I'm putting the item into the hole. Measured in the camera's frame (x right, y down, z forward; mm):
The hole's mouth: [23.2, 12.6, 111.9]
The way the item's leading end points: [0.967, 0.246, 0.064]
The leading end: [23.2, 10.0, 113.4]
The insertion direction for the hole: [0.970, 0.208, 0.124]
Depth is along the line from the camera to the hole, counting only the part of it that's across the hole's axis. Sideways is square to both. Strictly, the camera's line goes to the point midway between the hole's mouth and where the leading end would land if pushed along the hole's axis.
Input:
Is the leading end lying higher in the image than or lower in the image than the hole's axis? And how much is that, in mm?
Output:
2.6 mm higher
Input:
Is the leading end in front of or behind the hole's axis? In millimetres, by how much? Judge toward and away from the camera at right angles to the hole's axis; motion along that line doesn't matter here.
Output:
1.4 mm behind
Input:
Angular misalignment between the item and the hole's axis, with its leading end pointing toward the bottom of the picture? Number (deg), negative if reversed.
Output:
2
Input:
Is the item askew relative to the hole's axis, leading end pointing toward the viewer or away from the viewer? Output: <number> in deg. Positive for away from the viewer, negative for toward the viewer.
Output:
-3
